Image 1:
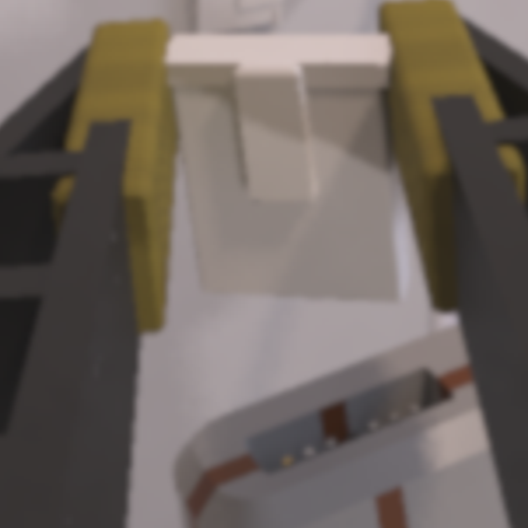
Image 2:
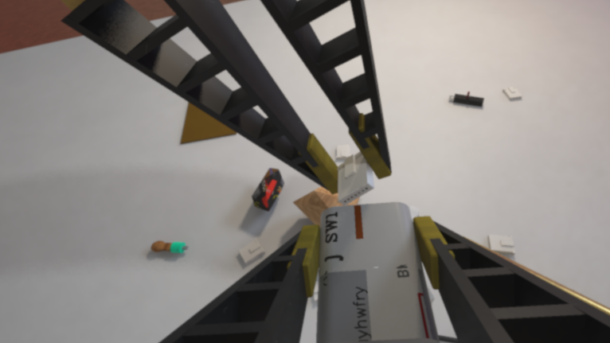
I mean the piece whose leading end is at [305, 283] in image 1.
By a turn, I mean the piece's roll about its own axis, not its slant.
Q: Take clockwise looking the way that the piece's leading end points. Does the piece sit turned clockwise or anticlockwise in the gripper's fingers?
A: Clockwise
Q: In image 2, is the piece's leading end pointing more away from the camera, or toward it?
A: Toward
